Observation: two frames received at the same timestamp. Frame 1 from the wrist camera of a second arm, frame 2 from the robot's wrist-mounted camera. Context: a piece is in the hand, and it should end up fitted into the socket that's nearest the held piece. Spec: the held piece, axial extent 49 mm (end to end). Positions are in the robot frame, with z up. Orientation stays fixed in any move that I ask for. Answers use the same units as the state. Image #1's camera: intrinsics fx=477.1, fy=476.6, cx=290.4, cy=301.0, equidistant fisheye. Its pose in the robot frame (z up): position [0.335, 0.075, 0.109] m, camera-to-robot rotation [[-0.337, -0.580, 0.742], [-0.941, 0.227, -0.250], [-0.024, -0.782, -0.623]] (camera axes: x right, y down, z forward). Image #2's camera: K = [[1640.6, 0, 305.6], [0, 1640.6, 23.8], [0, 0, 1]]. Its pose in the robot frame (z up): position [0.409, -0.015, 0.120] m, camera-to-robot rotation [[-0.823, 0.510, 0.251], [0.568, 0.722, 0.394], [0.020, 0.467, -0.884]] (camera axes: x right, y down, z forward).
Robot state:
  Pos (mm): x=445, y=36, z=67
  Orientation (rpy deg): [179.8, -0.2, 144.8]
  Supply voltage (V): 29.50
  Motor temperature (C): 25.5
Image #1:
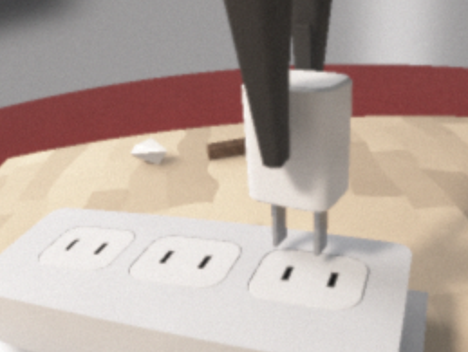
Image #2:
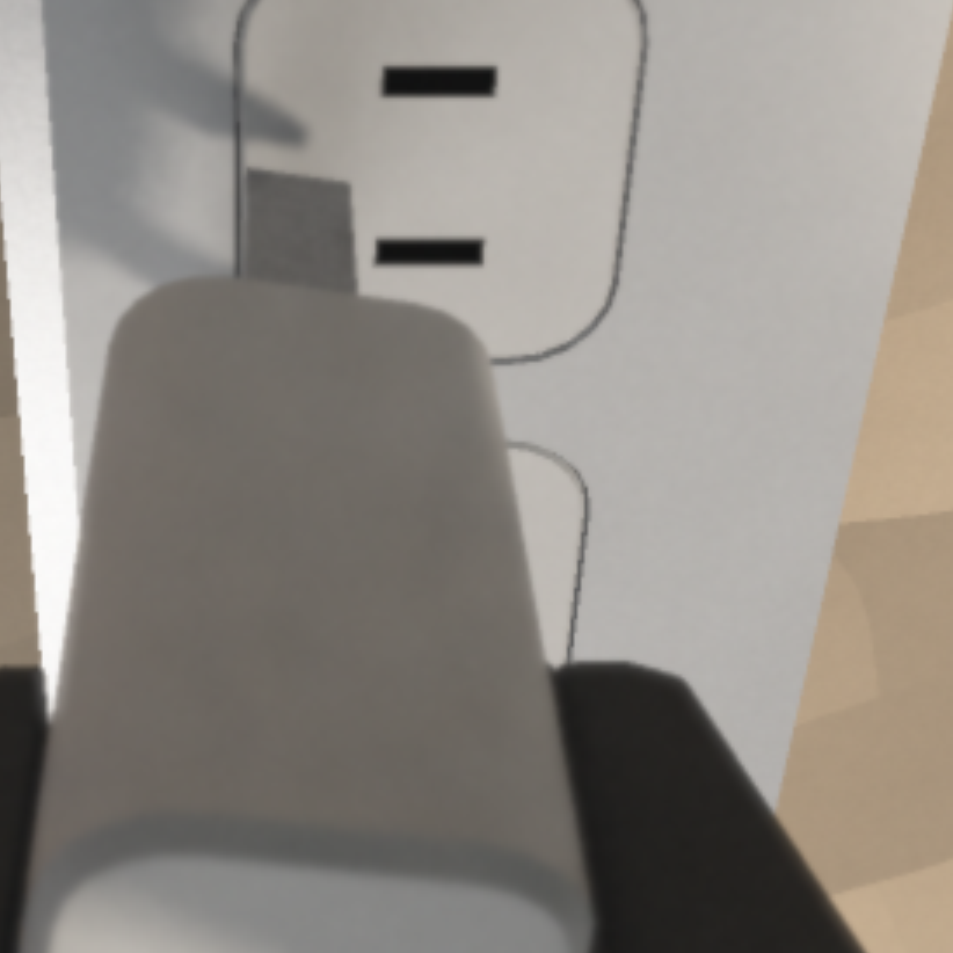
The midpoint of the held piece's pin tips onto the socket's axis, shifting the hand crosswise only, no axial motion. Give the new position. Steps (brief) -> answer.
Now at x=445, y=36, z=67
Move by x=-11, y=1, z=0
x: 445 - 11 = 434
y: 36 + 1 = 37
z: 67 + 0 = 67
So: x=434, y=37, z=67
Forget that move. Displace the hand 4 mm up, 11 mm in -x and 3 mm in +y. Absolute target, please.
x=434, y=39, z=71
